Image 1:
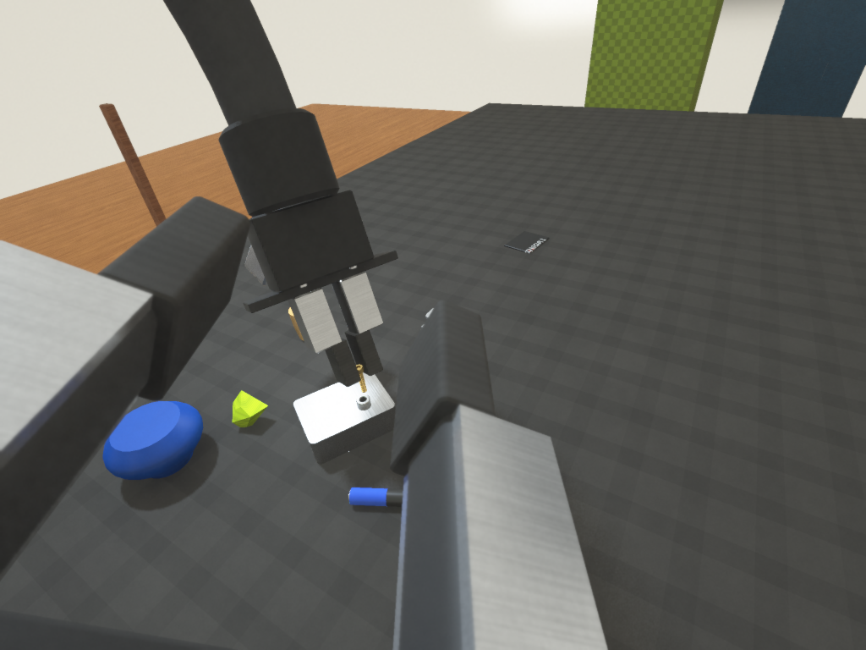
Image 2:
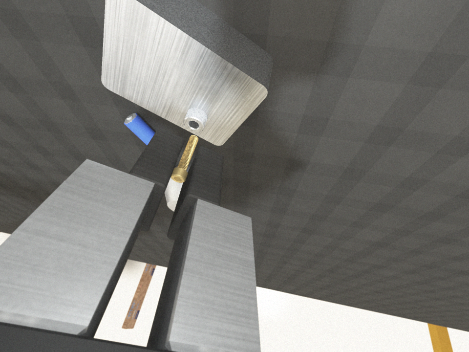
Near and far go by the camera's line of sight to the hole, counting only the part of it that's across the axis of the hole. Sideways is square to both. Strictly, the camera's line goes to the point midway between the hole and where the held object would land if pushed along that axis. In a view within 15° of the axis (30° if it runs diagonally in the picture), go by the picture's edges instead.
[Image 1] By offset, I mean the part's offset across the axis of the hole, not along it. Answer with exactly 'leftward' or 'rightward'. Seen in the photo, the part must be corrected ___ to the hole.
leftward
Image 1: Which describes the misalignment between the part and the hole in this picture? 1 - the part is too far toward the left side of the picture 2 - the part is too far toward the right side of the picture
2
